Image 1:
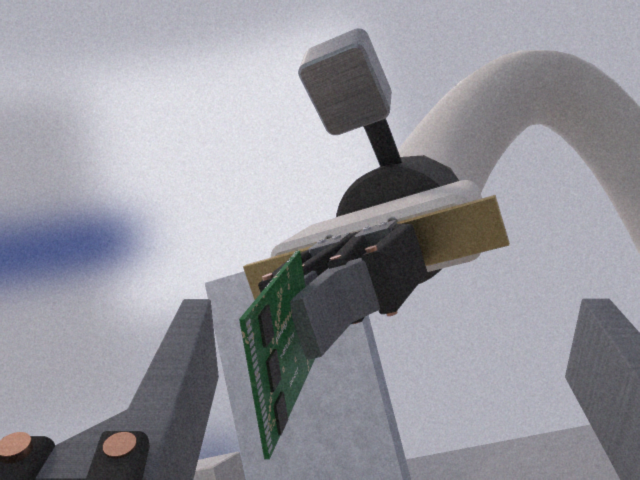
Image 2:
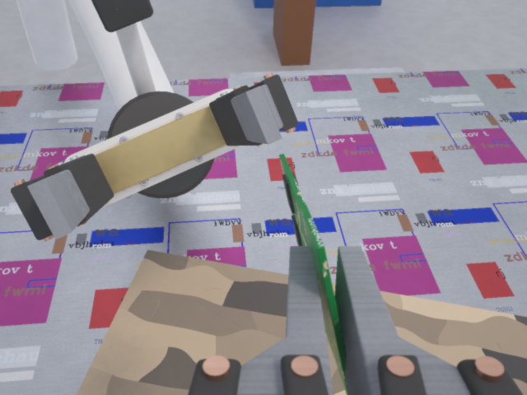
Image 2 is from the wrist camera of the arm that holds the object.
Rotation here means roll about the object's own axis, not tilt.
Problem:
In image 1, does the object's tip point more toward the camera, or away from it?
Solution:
toward
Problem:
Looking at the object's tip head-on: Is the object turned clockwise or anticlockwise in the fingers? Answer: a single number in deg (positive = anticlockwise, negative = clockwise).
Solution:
-12.3
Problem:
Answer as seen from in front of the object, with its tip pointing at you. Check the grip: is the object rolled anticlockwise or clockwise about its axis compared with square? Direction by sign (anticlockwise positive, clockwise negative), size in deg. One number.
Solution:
-12.3
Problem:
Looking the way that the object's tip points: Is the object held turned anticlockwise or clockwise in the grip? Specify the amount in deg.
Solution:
anticlockwise, 12.3 degrees
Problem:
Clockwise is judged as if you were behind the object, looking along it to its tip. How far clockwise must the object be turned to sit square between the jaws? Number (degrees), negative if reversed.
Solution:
12.3
